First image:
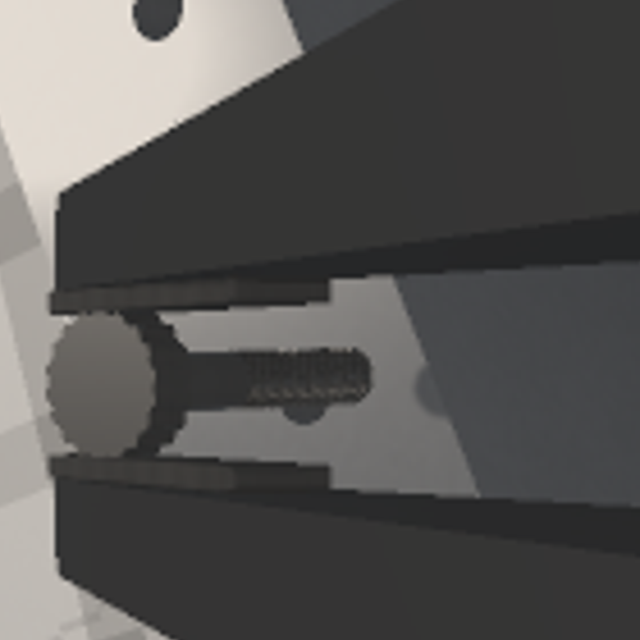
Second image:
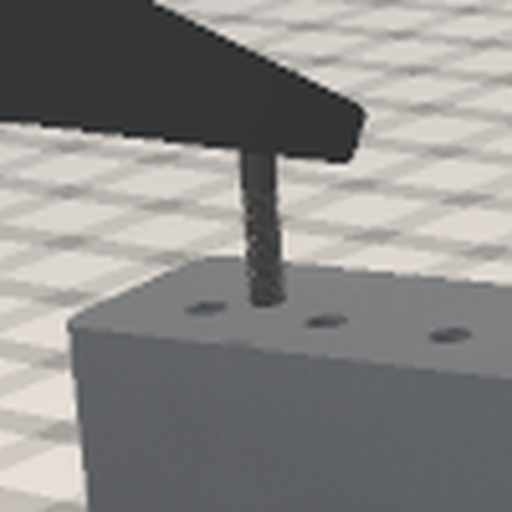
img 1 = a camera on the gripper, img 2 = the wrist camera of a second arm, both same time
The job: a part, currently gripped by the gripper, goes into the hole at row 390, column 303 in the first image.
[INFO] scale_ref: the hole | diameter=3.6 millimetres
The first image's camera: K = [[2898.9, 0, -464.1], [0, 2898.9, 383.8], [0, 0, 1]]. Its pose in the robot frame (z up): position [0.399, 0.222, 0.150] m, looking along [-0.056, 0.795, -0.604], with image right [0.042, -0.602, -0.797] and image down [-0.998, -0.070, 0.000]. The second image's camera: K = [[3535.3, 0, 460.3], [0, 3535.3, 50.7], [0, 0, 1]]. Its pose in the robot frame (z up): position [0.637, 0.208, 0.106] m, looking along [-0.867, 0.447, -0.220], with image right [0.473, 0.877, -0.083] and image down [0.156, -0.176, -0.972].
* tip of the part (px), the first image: (351, 376)
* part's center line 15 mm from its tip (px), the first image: (144, 383)
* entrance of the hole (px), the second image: (325, 321)
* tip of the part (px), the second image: (267, 302)
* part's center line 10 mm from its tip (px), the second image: (258, 177)
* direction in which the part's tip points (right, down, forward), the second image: [0.06, 0.98, 0.18]
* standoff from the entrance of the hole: 3.0 mm
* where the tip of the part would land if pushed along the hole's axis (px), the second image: (271, 339)
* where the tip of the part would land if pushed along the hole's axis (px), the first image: (388, 376)
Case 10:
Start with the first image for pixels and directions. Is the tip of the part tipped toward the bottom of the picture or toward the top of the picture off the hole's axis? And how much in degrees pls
up, 1.4°
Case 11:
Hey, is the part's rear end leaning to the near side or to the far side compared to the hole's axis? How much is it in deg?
far side, 2.4°
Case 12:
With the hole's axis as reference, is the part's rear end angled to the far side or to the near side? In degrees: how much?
far side, 2.4°
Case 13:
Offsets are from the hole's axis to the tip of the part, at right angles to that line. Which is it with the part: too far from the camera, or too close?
Too close to the camera, 5.4 mm.
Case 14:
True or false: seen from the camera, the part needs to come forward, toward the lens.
False
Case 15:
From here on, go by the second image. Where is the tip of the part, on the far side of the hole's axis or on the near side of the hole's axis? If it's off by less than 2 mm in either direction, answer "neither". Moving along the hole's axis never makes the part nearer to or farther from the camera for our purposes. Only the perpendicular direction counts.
near side
